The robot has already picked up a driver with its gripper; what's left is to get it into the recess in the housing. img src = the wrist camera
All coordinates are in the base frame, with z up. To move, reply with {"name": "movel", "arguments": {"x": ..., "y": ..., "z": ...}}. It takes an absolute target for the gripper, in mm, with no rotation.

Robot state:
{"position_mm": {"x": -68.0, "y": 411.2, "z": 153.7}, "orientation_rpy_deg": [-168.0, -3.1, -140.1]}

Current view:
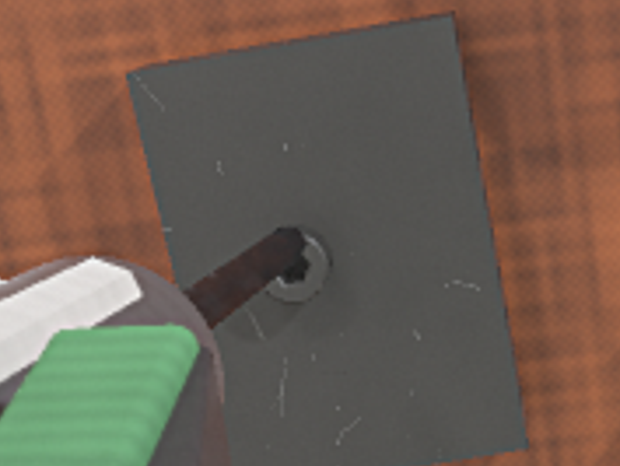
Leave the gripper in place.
{"name": "movel", "arguments": {"x": -68.0, "y": 411.2, "z": 153.7}}
